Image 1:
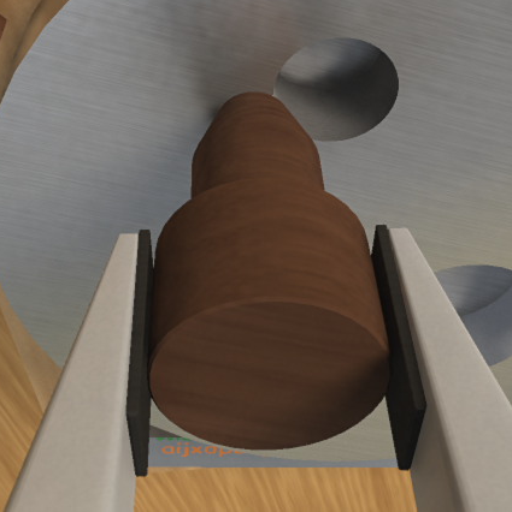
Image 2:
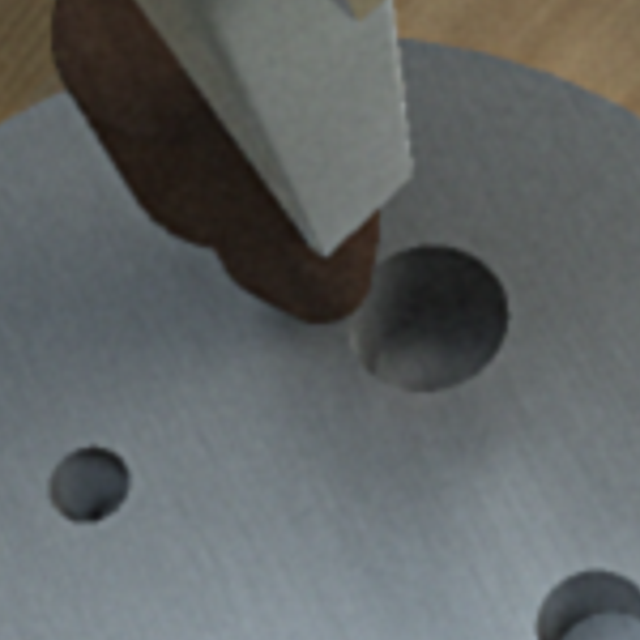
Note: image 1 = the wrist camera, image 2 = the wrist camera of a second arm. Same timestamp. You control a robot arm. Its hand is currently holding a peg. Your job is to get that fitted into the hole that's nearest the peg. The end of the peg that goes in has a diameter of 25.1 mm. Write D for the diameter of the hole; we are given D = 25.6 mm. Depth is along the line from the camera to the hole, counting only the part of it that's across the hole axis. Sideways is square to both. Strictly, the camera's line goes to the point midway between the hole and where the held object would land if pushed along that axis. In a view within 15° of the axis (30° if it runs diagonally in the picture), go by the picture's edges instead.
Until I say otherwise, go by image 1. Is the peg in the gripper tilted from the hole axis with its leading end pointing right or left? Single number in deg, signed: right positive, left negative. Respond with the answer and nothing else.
0.3
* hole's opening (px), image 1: (335, 91)
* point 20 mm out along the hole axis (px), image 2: (401, 253)
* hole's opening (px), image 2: (428, 318)

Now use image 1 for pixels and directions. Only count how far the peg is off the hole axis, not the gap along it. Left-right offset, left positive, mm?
17.7 mm

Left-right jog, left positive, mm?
-17.7 mm
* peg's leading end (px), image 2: (323, 280)
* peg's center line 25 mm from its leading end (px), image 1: (257, 200)
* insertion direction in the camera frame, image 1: [-0.02, -0.65, 0.76]

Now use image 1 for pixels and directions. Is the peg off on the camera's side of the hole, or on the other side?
the other side

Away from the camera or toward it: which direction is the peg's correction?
Toward the camera.
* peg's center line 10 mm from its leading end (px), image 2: (306, 248)
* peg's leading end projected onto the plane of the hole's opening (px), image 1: (252, 121)
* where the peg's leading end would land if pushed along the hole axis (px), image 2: (323, 281)
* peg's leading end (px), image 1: (252, 122)

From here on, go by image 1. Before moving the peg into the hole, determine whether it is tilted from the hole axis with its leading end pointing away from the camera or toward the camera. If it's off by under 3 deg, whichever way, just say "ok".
ok
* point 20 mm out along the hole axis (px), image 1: (348, 152)
